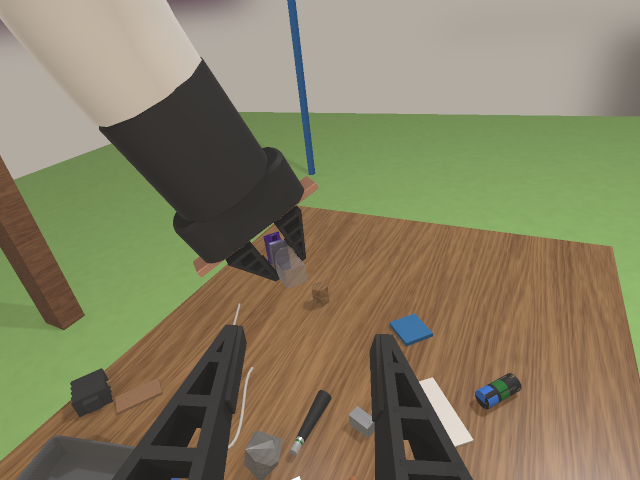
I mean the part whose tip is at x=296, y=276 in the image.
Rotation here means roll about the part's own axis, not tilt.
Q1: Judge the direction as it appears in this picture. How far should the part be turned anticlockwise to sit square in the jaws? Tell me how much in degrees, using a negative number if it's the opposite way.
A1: +23
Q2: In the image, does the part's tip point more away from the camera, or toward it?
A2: Toward
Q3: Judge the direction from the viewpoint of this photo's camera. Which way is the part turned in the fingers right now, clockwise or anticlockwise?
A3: Clockwise
